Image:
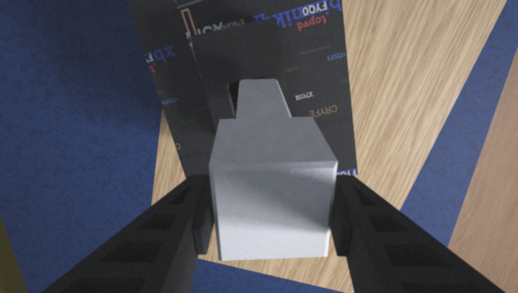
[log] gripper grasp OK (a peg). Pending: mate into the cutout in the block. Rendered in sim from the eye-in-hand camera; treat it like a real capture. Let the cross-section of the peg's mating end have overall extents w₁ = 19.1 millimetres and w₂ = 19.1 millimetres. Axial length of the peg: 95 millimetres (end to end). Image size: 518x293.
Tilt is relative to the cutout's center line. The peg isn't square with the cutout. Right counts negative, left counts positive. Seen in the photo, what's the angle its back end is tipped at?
-5.8°
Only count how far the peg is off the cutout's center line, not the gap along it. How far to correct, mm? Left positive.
6 mm
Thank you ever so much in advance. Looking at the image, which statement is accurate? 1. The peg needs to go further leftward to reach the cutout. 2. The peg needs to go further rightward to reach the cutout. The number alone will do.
1
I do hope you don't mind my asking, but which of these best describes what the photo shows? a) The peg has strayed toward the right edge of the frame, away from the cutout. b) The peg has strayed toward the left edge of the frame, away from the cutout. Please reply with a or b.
a
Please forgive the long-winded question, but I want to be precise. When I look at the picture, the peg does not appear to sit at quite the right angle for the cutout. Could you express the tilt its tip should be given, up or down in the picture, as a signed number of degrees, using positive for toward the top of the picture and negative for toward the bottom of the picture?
-3.1°
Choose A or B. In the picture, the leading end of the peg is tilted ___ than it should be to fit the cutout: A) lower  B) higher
B
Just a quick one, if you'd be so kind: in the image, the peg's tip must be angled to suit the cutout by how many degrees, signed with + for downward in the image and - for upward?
+3.1°
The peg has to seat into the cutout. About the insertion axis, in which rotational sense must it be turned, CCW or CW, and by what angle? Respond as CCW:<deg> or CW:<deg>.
CCW:10.8
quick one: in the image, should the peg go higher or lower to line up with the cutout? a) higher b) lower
b
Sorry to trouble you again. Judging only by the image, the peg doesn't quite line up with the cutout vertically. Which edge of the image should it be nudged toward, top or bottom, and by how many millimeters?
Bottom, 4 mm
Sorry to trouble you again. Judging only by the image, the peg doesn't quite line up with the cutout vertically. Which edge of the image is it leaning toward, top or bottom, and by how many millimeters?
Top, 4 mm
